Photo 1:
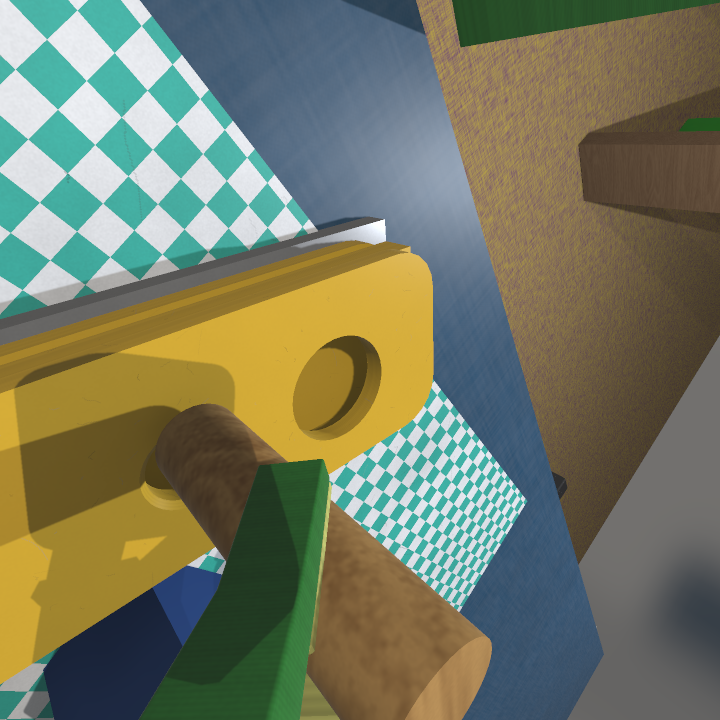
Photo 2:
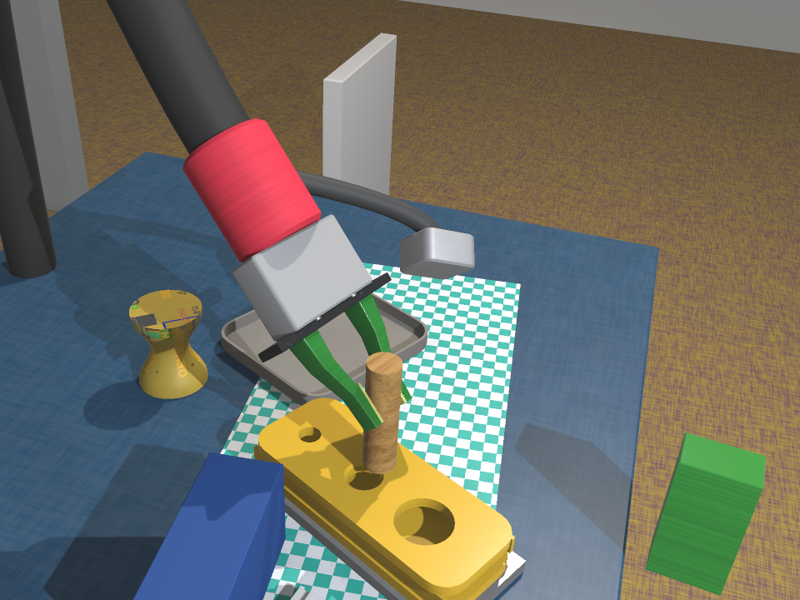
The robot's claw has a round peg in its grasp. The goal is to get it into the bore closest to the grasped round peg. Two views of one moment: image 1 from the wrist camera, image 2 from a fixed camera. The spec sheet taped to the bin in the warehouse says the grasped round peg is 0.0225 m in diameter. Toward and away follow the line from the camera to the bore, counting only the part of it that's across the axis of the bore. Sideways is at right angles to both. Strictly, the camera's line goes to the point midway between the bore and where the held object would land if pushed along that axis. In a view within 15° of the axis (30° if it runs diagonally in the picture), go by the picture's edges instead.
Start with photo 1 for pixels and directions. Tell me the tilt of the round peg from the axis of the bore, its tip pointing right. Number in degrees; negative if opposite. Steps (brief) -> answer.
Tip at x=199, y=443
50 mm back along its center line: x=309, y=562
If it were straight, that would be at x=309, y=562
The difference has a component of 0.0 px right
At about 5.69 px/mm, that's 0.0 / 5.69 = 0.0 mm
Its back end leans asin(0.0 / 50) = 0° that way
So: 0
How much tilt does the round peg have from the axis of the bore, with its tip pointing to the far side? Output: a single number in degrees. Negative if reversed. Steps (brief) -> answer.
Tip at x=199, y=443
50 mm back along its center line: x=309, y=562
If it were straight, that would be at x=309, y=562
The difference has a component of 0.0 px to the far side
At about 3.08 px/mm, that's 0.0 / 3.08 = 0.0 mm
Its back end leans asin(0.0 / 50) = 0° that way
So: 0
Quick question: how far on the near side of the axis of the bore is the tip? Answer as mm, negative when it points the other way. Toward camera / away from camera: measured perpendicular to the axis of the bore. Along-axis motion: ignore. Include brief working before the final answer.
Photo 1: tip at x=199, y=443, bore at x=189, y=467
Photo 2: tip at x=379, y=461, bore at x=363, y=475
Let g be the gap along the axis, d the offset away from photo 1's camera, and s the offset to the right in photo 1
s ≈ 5.9 mm
In photo 1 it looks -3.5 mm out along the axis: 0.63 g + 0.78 d - 0.03 s = -3.5
In photo 2 it looks 9.3 mm out along the axis: 0.71 g - 0.63 d - 0.33 s = 9.3
Solving: g = 7.0 mm, d = -9.9 mm
So: 9.9
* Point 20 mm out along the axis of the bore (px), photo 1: x=221, y=506
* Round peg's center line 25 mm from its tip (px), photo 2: x=380, y=433
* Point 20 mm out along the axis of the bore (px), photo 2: x=364, y=453
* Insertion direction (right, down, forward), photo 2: [-0.05, 0.84, 0.55]
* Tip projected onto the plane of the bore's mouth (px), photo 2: x=378, y=469
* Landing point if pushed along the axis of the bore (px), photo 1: x=188, y=431
